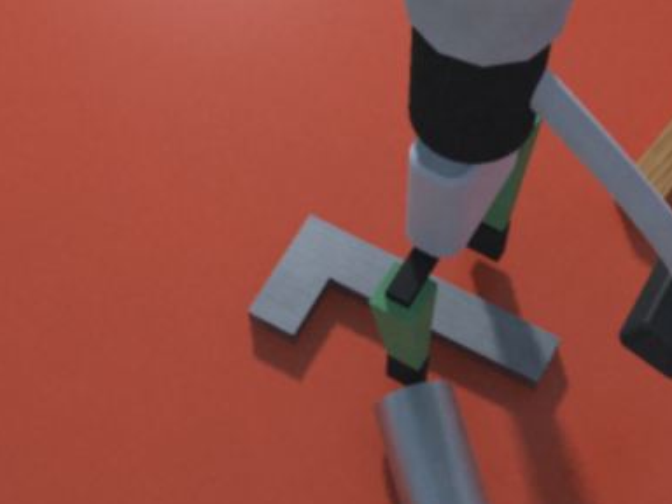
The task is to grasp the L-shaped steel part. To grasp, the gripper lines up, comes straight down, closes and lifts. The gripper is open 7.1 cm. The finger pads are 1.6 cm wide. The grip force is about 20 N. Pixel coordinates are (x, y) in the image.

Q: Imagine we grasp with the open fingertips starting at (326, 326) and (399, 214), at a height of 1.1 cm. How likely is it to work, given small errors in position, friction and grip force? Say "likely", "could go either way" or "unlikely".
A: could go either way
